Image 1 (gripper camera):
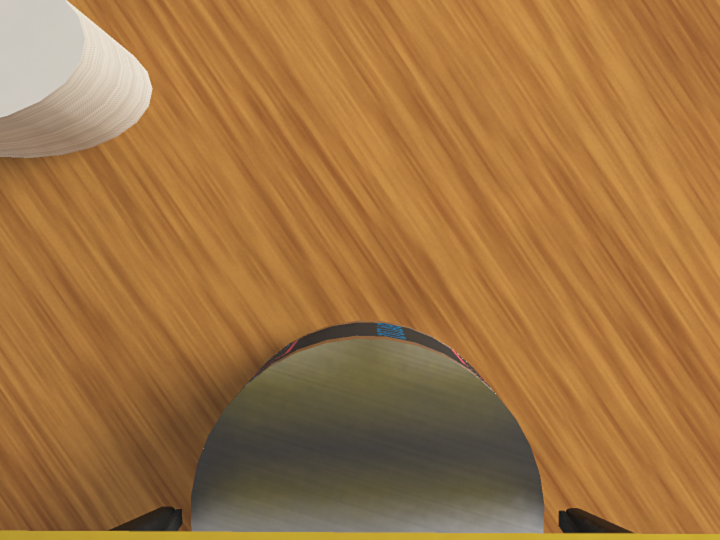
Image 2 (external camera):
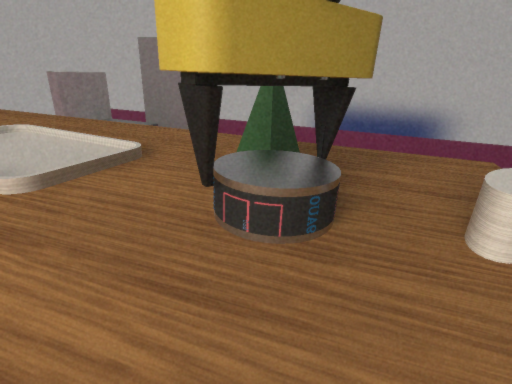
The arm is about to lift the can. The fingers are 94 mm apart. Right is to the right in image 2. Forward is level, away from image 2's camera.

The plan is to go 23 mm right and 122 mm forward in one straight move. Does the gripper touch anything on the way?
Yes.
